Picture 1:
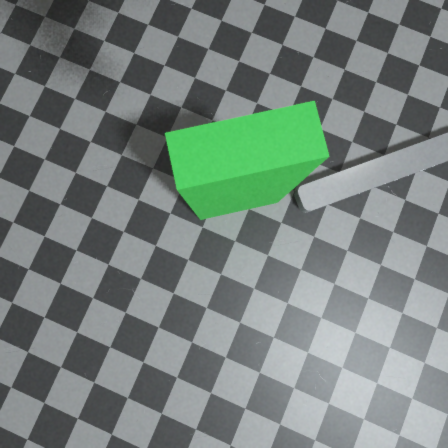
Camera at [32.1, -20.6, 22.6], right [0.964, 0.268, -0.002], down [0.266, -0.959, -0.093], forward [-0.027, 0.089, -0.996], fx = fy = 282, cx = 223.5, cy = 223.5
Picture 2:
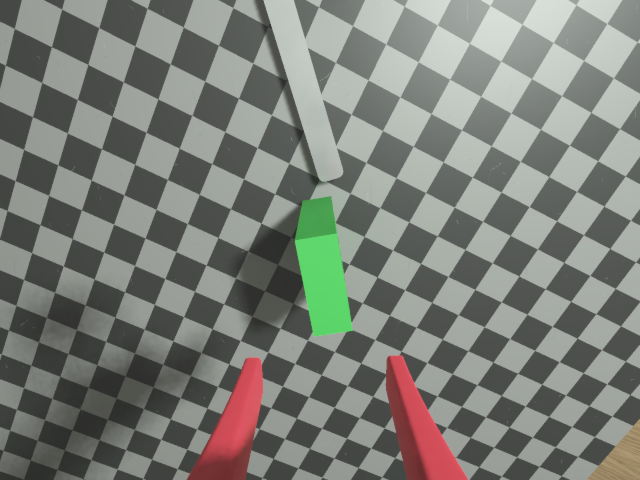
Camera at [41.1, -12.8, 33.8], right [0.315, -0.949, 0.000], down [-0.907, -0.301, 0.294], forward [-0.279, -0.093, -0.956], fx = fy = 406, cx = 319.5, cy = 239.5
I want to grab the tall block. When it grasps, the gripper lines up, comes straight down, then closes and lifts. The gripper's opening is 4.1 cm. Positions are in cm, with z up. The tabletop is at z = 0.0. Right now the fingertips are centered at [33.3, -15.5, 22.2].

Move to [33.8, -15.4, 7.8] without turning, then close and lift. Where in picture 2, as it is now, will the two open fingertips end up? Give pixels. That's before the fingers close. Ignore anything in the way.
[292, 236] and [353, 235]

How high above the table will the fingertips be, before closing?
7.8 cm

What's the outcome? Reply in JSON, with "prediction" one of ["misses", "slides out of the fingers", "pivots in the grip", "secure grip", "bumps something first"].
{"prediction": "secure grip"}
